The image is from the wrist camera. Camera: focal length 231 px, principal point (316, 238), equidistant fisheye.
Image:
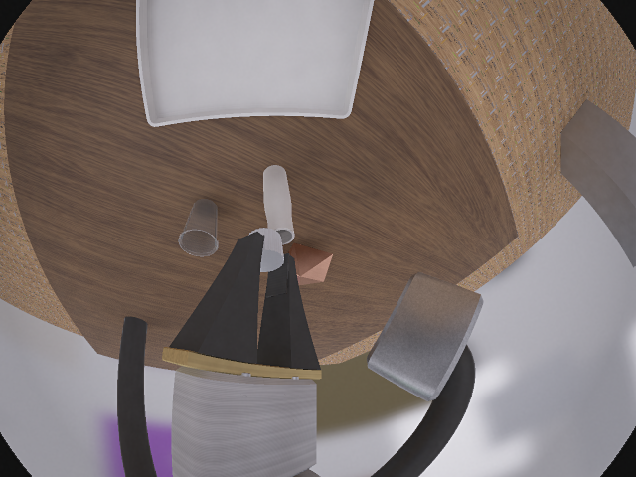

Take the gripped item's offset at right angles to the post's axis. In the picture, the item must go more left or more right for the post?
More right
